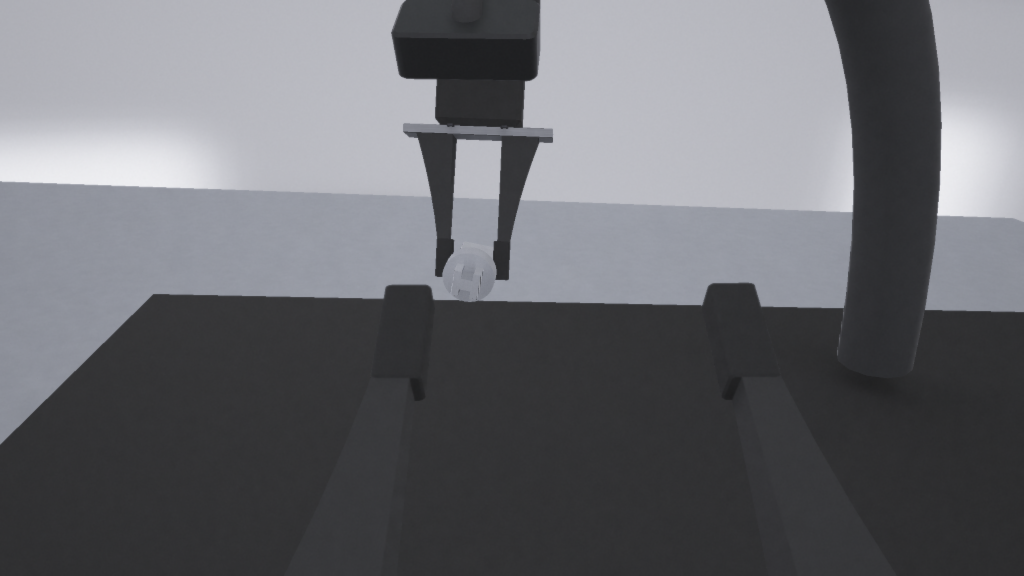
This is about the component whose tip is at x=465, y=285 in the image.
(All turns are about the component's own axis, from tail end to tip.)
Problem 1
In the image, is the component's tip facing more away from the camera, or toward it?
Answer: Toward

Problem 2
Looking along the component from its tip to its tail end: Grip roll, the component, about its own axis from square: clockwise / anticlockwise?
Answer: Clockwise

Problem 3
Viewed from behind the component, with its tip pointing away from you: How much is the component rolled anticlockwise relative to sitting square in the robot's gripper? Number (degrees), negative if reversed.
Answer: 9

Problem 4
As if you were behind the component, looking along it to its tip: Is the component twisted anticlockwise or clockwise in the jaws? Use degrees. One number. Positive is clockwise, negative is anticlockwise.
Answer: -9

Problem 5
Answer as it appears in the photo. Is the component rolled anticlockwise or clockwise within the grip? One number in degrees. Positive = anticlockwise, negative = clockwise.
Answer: -9
